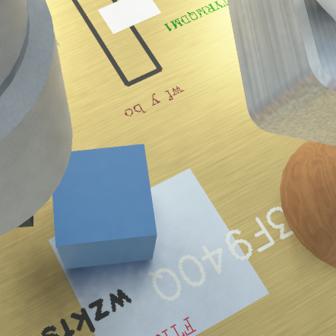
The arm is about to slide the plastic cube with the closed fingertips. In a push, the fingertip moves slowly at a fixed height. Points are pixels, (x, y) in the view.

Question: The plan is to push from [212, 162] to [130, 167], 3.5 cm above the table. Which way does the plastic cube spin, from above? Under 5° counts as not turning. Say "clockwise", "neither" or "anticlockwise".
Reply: anticlockwise
